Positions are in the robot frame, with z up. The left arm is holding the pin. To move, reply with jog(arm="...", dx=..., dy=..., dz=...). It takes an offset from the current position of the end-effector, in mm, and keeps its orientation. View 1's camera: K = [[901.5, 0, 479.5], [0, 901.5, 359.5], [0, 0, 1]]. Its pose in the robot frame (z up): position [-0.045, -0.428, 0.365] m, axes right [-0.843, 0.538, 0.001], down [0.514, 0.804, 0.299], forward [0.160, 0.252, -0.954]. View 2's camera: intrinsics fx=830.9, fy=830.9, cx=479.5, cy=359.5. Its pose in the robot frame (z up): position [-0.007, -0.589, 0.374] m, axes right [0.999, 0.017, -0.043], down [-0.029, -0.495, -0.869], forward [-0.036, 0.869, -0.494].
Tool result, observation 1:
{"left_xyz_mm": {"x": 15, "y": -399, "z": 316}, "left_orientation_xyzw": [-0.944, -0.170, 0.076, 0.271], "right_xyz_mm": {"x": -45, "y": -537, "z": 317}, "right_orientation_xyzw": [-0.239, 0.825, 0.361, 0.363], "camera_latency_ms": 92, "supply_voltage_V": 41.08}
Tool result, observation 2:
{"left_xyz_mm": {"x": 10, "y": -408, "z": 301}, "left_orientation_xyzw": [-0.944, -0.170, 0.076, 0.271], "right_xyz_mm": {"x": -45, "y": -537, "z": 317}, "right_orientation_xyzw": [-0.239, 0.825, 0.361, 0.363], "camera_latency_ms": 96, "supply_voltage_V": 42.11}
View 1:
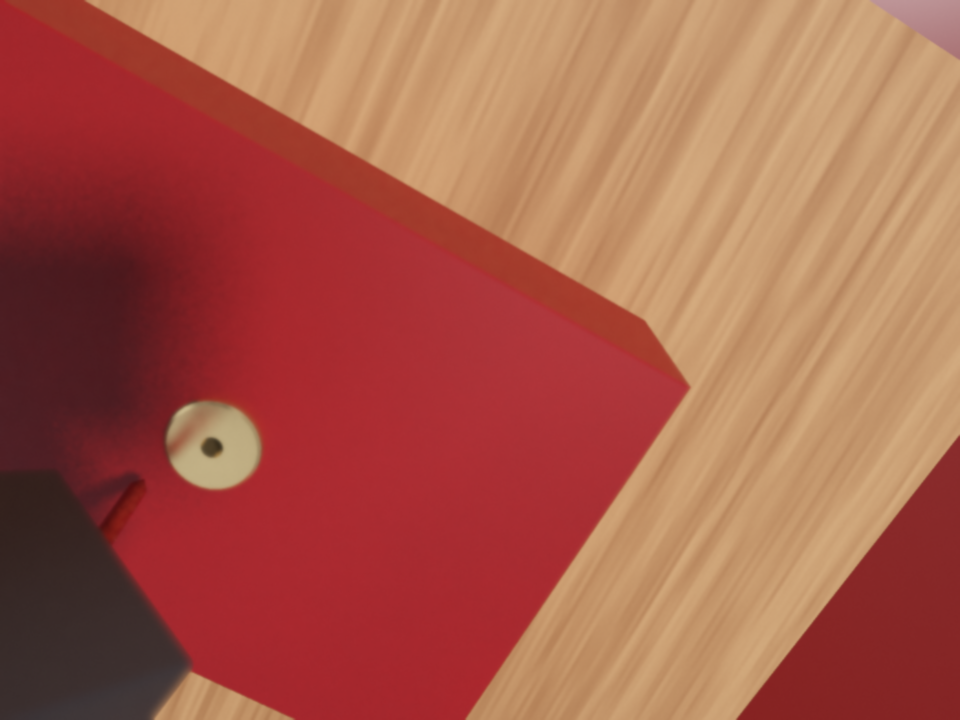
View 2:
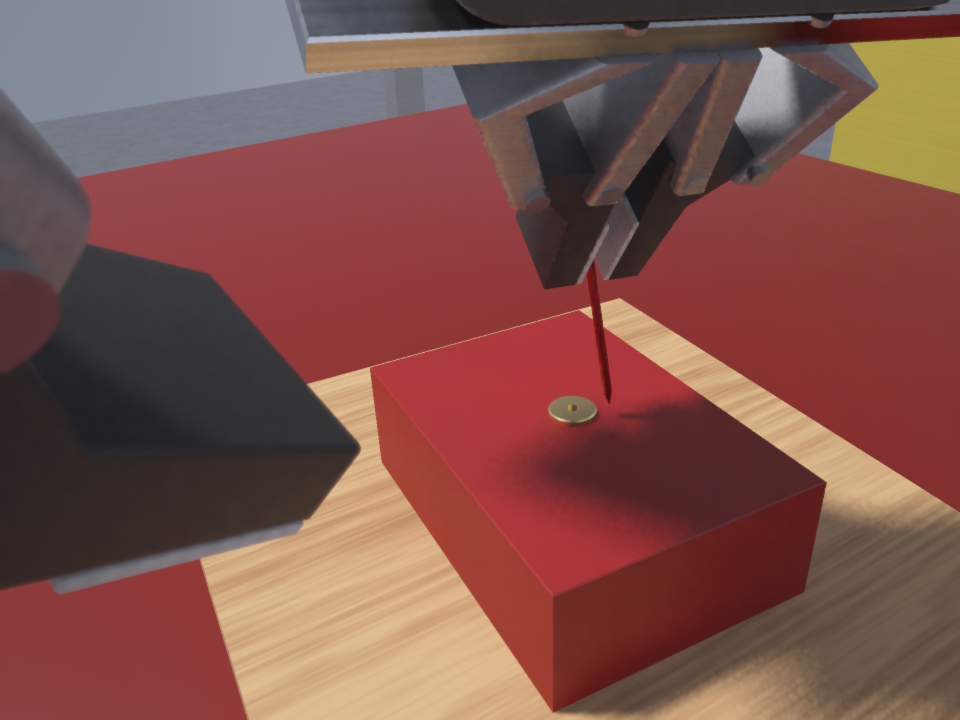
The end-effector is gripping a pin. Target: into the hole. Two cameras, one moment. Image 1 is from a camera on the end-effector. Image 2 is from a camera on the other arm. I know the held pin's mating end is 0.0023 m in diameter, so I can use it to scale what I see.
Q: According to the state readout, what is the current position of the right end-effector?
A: {"x": -45, "y": -537, "z": 317}

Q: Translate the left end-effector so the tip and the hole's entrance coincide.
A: jog(arm="left", dx=-9, dy=2, dz=-2)
